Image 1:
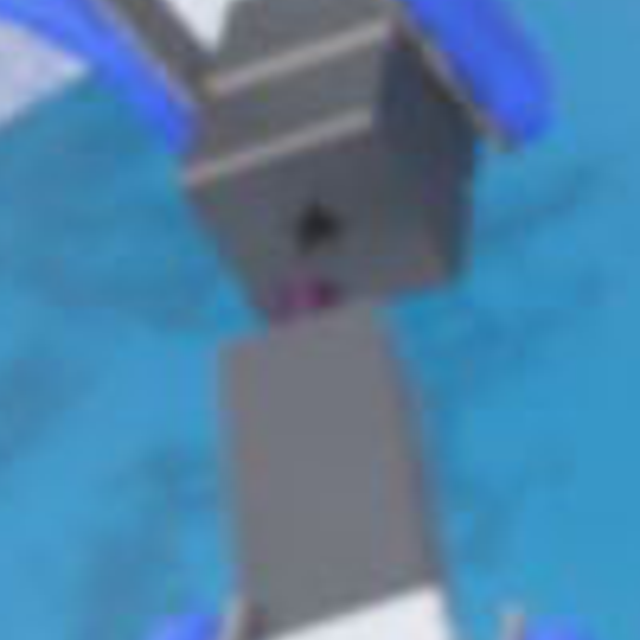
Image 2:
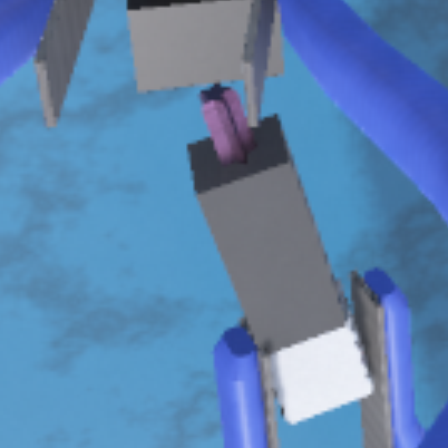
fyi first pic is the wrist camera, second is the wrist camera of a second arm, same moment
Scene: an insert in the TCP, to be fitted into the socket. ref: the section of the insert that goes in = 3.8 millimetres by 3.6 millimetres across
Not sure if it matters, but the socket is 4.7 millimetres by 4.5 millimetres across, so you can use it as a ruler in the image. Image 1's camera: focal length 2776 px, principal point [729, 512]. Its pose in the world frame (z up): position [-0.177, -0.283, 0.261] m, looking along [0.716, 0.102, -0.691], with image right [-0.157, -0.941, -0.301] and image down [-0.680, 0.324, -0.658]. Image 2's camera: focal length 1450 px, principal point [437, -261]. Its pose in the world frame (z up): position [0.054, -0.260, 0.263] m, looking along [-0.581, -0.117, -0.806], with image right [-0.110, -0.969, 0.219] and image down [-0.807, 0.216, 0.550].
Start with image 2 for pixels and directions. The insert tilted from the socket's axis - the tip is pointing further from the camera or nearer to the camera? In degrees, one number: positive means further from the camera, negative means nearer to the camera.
-3
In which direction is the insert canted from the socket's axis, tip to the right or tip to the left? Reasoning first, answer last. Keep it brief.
Tip at [214, 93]
30 mm back along its center line: [291, 295]
If it were straight, that would be at [238, 318]
The difference has a component of 55.4 px to the right
At about 9.74 px/mm, that's 55.4 / 9.74 = 5.7 mm
Its tail end leans asin(5.7 / 30) = 11° that way, so its tip points to the left
=> Left
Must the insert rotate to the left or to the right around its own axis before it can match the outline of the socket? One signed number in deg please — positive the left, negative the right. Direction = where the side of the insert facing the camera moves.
6
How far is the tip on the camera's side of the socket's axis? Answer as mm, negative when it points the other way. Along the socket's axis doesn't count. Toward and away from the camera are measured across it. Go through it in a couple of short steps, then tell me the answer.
Image 2: tip at [214, 93], socket at [209, 41]
Image 1: tip at [305, 288], socket at [319, 233]
Let g be the gap along the axis, d the offset away from image 2's camera, and s the offset to the right in image 2
s ≈ 0.0 mm
In image 2 it looks 4.7 mm out along the axis: 0.79 g - 0.62 d = 4.7
In image 1 it looks 3.3 mm out along the axis: 0.56 g + 0.69 d - 0.46 s = 3.3
Solving: g = 5.9 mm, d = 0.0 mm
=> 0.0
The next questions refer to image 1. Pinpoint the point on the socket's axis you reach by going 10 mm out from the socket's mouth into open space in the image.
[298, 330]
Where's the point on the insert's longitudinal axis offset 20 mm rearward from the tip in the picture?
[333, 496]
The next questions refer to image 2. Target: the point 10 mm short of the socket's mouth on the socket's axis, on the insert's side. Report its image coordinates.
[218, 125]
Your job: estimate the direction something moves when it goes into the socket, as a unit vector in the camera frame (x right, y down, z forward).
[-0.01, -0.89, -0.46]
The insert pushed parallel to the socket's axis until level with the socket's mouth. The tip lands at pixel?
[209, 42]
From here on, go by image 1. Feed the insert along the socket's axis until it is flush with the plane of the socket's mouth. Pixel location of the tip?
[318, 231]
